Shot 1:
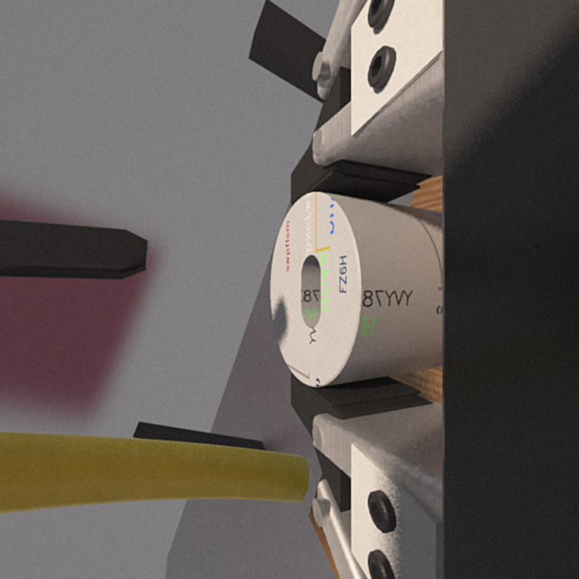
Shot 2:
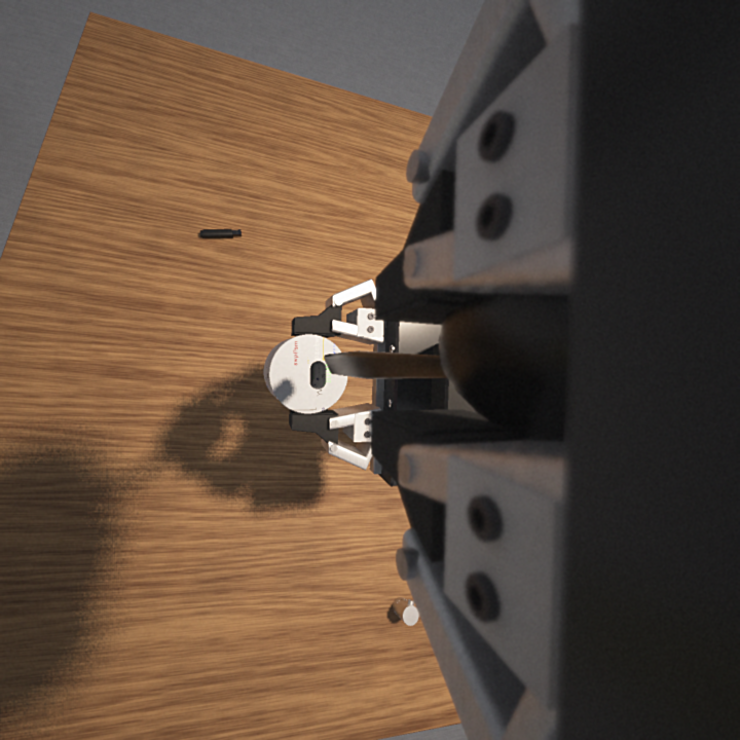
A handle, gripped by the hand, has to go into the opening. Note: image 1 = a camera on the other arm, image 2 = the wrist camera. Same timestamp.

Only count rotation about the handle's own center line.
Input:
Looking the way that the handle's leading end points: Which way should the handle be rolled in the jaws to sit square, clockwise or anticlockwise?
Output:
Clockwise
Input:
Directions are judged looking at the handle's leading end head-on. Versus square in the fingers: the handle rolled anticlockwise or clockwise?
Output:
Clockwise
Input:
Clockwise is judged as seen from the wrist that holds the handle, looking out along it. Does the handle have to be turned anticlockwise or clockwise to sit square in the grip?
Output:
Clockwise
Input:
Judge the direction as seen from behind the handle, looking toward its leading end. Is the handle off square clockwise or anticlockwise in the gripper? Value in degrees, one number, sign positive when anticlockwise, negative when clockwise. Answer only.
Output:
26
